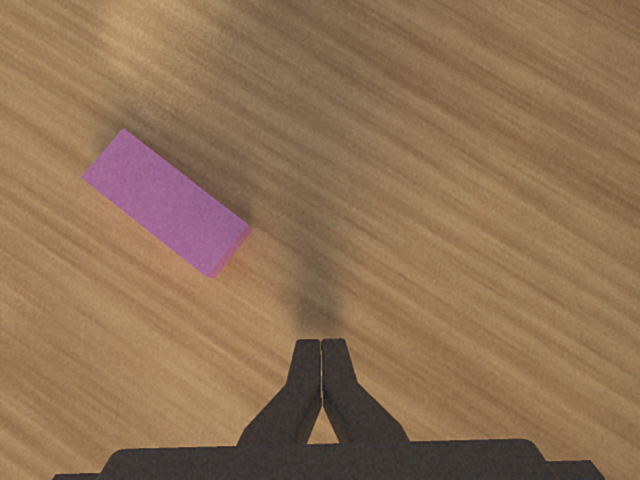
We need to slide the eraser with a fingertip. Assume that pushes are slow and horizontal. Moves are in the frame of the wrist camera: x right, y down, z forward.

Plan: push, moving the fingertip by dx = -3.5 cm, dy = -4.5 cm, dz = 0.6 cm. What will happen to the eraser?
It slides, and turns counterclockwise by about 10° (seen from above).

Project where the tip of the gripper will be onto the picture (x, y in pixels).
(224, 222)

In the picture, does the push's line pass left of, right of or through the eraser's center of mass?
Right of it

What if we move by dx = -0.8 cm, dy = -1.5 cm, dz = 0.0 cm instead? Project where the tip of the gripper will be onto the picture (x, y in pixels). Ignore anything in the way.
(299, 309)

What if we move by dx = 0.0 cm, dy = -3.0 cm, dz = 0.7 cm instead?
(320, 264)

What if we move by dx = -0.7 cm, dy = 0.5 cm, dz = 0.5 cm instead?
(299, 364)
